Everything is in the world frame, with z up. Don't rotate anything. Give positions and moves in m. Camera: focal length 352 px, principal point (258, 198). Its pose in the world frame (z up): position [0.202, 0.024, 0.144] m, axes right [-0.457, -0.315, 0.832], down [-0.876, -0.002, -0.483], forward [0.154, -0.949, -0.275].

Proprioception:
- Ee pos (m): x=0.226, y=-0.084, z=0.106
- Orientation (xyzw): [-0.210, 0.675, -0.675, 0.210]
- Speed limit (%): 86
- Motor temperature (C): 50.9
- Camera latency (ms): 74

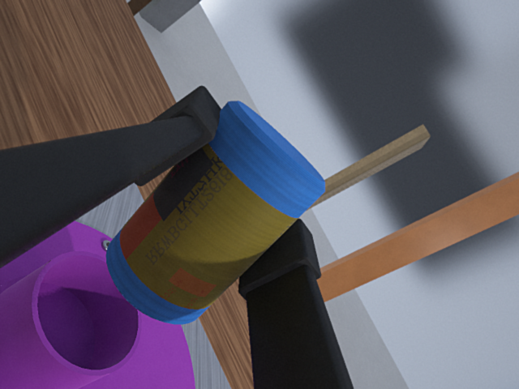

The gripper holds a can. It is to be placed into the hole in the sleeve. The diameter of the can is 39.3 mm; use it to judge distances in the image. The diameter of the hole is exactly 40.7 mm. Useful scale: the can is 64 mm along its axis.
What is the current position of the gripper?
x=0.226, y=-0.084, z=0.106
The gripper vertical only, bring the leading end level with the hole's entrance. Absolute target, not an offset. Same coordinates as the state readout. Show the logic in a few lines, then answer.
Now at x=0.226, y=-0.084, z=0.106
Move by x=0.000, y=0.000, z=-0.024
x: 0.226 + 0.000 = 0.226
y: -0.084 + 0.000 = -0.084
z: 0.106 - 0.024 = 0.082
So: x=0.226, y=-0.084, z=0.082
